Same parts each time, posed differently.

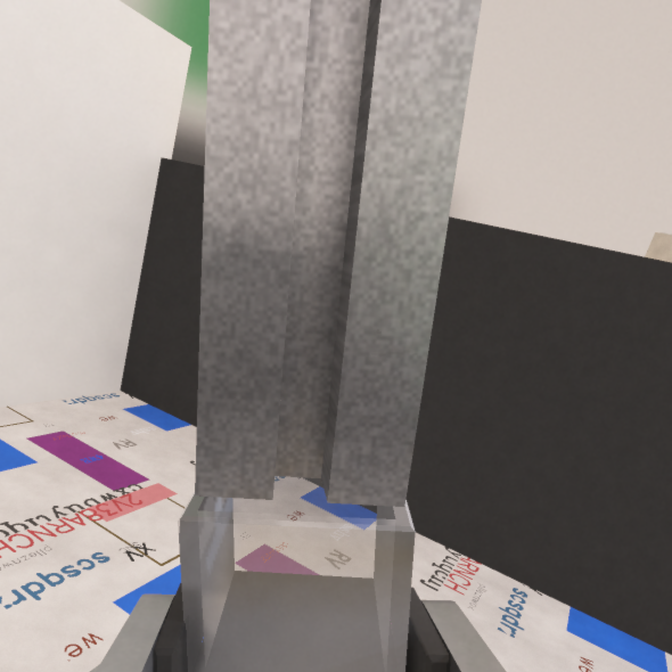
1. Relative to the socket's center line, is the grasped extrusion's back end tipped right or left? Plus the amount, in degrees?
4° right

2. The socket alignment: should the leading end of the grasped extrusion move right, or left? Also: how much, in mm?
0.8 mm right

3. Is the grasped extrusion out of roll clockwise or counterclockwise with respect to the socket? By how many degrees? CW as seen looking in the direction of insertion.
8° counterclockwise

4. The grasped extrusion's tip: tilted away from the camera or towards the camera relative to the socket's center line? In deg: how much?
1° away

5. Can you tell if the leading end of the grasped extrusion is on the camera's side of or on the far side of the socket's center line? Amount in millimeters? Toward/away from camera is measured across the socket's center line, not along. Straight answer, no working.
4.0 mm to the camera's side

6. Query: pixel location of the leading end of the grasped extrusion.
[293, 461]

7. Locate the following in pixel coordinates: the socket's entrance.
[300, 476]

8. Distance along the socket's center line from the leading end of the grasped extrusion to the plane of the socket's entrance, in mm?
3.5 mm

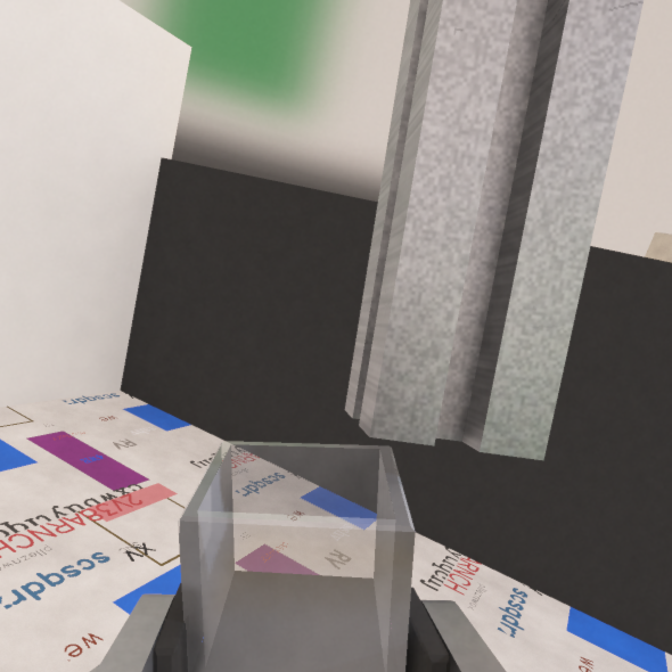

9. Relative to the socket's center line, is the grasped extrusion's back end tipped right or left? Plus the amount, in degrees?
7° right

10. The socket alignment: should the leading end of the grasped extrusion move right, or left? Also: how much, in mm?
15.8 mm left

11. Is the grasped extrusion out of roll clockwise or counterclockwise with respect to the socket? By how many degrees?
6° counterclockwise

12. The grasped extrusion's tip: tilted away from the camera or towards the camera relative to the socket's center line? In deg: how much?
9° towards

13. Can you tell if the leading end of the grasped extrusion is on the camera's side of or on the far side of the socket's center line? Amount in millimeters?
10.4 mm to the far side

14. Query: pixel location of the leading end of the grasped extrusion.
[431, 431]

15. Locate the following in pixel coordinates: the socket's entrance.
[300, 476]

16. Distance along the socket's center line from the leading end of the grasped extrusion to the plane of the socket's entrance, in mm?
2.9 mm

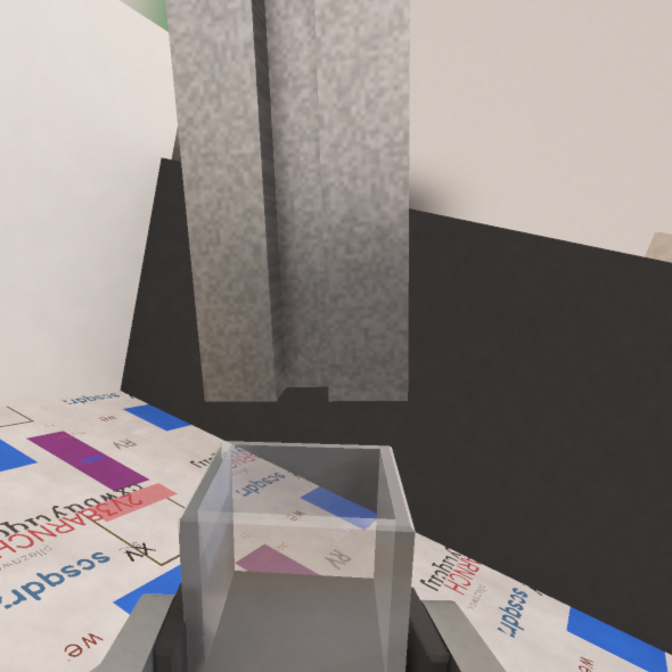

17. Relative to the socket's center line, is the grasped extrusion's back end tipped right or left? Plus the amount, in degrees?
3° left

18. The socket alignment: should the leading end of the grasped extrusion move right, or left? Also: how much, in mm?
1.7 mm left

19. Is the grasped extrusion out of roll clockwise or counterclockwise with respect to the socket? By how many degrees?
6° clockwise

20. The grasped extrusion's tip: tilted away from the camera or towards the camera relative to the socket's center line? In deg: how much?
0°

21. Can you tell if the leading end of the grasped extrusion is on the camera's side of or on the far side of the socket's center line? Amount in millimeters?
0.2 mm to the far side

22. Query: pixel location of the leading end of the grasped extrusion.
[316, 377]

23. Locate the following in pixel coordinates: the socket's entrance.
[300, 476]

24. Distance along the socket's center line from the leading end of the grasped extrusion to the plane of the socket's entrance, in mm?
12.1 mm

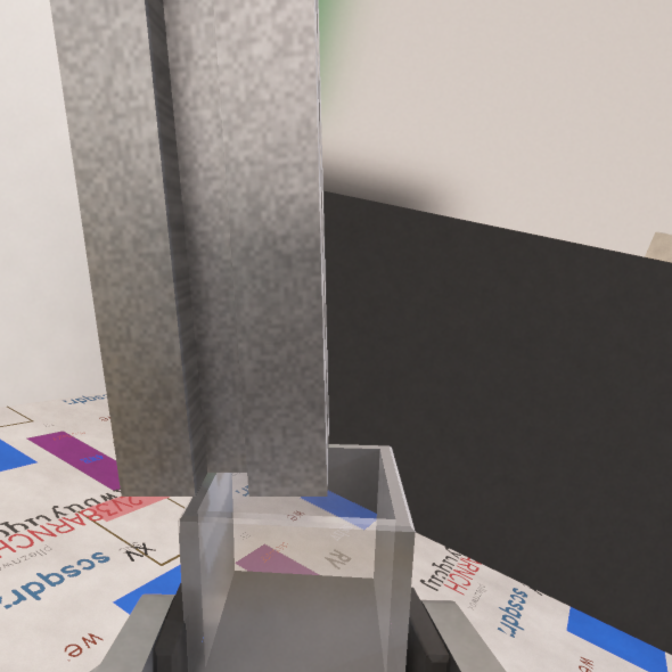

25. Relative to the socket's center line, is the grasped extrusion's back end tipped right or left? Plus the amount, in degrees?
3° left

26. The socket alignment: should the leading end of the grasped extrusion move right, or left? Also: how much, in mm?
7.1 mm right

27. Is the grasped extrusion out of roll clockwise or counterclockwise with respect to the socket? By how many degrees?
0°

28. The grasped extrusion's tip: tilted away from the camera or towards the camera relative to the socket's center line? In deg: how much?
1° away

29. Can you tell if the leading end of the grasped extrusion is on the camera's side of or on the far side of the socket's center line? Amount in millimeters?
3.6 mm to the camera's side

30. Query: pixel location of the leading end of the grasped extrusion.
[238, 456]

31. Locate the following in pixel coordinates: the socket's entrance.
[300, 476]

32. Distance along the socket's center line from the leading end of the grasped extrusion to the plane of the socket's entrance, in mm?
3.9 mm

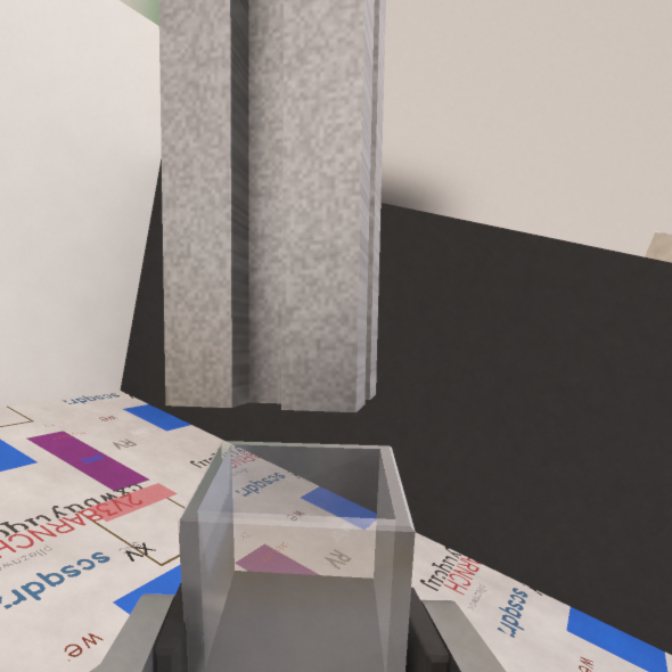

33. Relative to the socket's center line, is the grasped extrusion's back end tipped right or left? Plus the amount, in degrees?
0°

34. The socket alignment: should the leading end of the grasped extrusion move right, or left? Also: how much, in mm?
2.3 mm right

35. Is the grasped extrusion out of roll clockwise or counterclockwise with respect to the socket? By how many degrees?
10° clockwise

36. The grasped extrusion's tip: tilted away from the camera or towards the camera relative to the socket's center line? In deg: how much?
10° towards

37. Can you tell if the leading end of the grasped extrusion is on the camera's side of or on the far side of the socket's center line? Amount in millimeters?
1.1 mm to the far side

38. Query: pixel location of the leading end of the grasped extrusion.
[281, 399]

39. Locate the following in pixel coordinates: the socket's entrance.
[300, 476]

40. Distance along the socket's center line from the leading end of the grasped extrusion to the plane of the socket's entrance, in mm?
9.2 mm

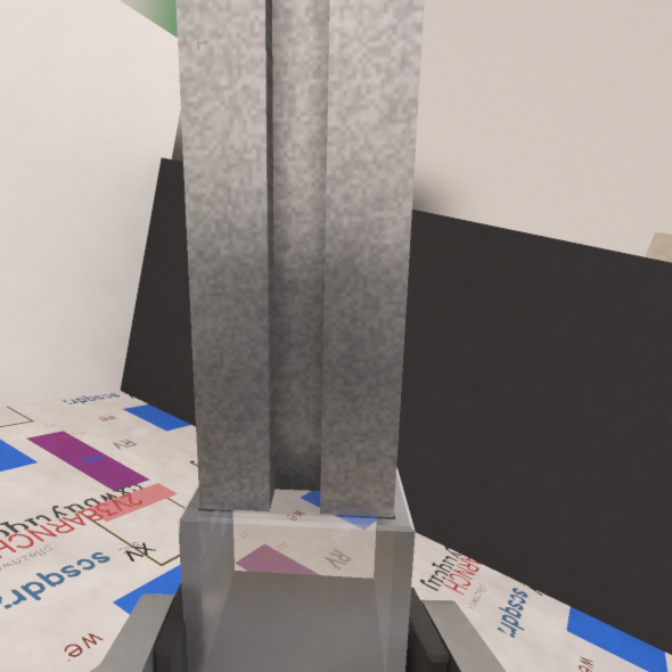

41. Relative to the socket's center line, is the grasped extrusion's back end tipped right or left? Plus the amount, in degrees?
0°

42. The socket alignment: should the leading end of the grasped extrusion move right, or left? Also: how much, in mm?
0.0 mm

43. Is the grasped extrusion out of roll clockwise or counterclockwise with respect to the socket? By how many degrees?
0°

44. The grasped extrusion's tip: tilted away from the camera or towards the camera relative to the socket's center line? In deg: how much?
0°

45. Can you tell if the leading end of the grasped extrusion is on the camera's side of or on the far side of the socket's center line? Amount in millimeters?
0.0 mm

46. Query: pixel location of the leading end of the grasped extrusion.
[300, 474]

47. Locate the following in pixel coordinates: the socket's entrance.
[300, 476]

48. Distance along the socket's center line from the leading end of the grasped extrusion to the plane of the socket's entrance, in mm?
0.1 mm

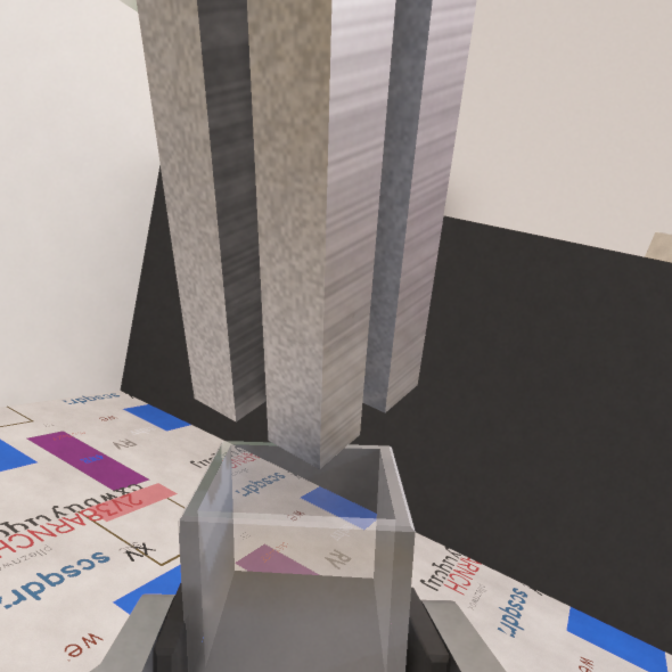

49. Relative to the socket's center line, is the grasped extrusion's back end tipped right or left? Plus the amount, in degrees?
0°

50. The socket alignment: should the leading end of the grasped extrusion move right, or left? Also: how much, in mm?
0.6 mm left

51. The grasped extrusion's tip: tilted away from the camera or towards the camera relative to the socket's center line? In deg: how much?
22° away

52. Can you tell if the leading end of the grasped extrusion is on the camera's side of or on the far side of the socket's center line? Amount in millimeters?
6.6 mm to the far side

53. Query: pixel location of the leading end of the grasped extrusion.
[306, 391]

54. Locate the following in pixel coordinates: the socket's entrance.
[300, 476]

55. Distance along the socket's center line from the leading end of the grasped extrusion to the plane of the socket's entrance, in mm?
8.8 mm
